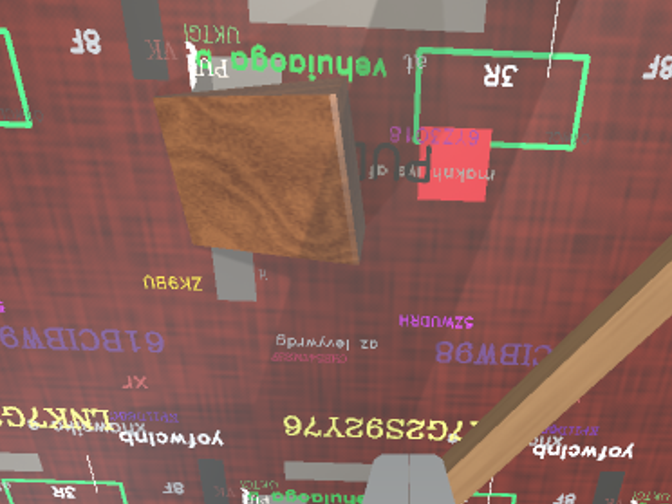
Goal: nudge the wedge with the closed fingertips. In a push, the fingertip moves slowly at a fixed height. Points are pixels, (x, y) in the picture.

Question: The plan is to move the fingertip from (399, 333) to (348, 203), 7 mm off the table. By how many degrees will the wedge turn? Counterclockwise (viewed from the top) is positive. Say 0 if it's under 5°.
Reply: 7

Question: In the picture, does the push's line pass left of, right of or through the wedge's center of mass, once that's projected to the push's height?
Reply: Right of it

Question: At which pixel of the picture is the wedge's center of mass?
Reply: (286, 171)
